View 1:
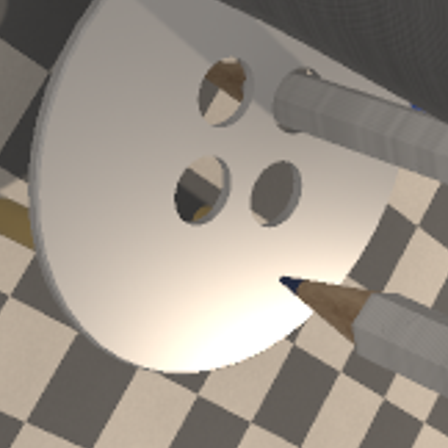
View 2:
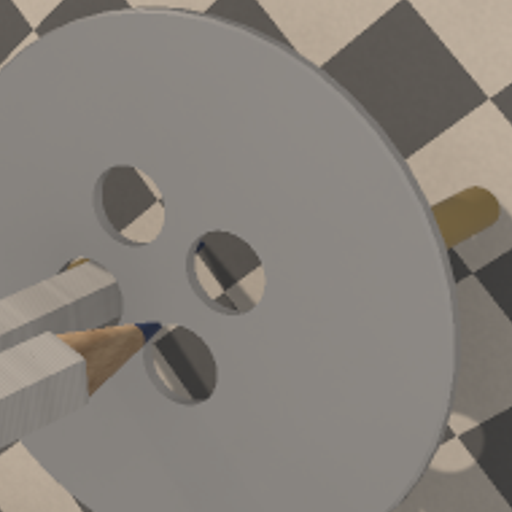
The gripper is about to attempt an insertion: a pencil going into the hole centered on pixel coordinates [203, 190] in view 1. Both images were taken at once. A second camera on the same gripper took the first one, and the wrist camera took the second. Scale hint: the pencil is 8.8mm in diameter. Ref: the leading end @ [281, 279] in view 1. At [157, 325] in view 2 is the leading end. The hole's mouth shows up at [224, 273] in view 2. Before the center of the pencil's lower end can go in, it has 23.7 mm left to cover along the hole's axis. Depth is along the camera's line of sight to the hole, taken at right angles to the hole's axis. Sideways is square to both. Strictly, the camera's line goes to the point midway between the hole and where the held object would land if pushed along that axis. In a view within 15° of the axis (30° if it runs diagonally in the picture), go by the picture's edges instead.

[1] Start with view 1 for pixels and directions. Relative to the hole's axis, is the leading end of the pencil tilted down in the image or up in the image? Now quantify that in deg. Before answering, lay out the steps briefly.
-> Leading end at [281, 279]
20 mm back along its center line: [394, 331]
If it were straight, that would be at [394, 328]
The difference has a component of 2.4 px down in the image
At about 8.49 px/mm, that's 2.4 / 8.49 = 0.3 mm
Its tail end leans asin(0.3 / 20) = 1° that way, so its leading end points up in the image
Answer: Up, 1°
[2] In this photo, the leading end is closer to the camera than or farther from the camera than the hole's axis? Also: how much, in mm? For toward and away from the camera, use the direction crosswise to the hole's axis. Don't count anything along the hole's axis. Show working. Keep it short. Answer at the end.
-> View 1: leading end at [281, 279], hole at [203, 190]
View 2: leading end at [157, 325], hole at [224, 273]
Let g be the gap along the axis, d the offset away from view 1's camera, and s the offset downward in view 1
s ≈ 6.6 mm
In view 1 it looks 13.6 mm out along the axis: 0.69 g + 0.72 d - 0.01 s = 13.6
In view 2 it looks 1.8 mm across the axis (down is positive): -0.96 d - 0.27 s = 1.8
Solving: g = 23.7 mm, d = -3.7 mm
Answer: Closer, 3.7 mm
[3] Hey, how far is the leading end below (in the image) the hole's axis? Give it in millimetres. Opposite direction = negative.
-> +6.6
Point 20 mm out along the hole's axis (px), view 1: [301, 230]
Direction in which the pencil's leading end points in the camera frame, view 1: [-0.77, -0.22, 0.60]
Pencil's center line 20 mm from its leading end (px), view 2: [34, 384]
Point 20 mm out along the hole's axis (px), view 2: [119, 324]
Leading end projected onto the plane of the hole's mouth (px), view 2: [283, 262]
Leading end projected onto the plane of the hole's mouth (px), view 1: [164, 227]
